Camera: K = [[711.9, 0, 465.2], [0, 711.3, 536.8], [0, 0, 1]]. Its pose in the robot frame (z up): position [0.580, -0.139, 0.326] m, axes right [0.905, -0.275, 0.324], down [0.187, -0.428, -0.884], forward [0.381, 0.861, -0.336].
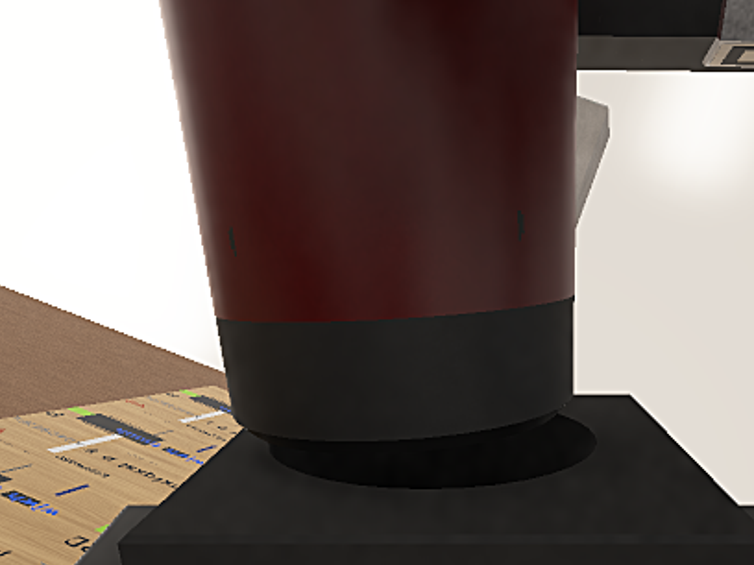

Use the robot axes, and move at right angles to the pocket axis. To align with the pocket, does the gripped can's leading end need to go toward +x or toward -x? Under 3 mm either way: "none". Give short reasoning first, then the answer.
Move to the right ≈ 3.8 mm, along [0.92, -0.21, 0.33]
Move further from the camera ≈ 5.2 mm, along [0.22, 0.98, 0.03]
x: 3.8 × 0.92 + 5.2 × 0.22 = 4.6 mm
So: +x
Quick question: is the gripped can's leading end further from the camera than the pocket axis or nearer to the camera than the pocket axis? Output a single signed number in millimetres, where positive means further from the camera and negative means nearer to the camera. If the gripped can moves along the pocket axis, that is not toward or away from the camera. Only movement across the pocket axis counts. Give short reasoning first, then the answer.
Leading end at [406, 411], pocket at [433, 434]
Gap along the axis ≈ 4.8 mm
Pushed straight in, it lands at [407, 445]
Its miss has a component of 10.0 px nearer to the camera
Scale that way ≈ 1.91 px/mm
Offset = 10.0 / 1.91 = 5.2 mm
So: -5.2
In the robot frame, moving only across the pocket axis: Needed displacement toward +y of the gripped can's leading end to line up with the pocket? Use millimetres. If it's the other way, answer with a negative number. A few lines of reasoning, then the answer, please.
Move to the right ≈ 3.8 mm, along [0.92, -0.21, 0.33]
Move further from the camera ≈ 5.2 mm, along [0.22, 0.98, 0.03]
y: 3.8 × -0.21 + 5.2 × 0.98 = 4.3 mm
So: 4.3
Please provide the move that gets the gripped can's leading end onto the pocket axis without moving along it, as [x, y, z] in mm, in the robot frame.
[4.6, 4.3, 1.4]
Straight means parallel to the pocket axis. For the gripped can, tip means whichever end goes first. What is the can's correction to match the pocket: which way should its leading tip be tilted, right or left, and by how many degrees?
Left, 3 degrees
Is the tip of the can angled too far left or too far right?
Too far right
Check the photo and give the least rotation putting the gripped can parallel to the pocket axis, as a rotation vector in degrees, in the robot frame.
[1, 3, 0]
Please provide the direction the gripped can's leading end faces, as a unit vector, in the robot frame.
[0.36, -0.07, -0.93]
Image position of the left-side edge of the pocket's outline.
[271, 437]
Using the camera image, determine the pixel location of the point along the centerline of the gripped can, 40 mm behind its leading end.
[378, 69]
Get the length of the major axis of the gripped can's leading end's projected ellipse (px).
305 px
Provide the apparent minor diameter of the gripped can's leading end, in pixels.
68 px
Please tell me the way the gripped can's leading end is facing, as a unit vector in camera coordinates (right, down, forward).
[0.05, 0.92, 0.39]
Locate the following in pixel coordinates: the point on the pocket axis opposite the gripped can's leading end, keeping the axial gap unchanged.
[433, 402]
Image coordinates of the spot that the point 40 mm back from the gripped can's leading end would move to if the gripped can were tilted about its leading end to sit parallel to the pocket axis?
[394, 68]
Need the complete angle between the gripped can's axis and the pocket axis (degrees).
3°
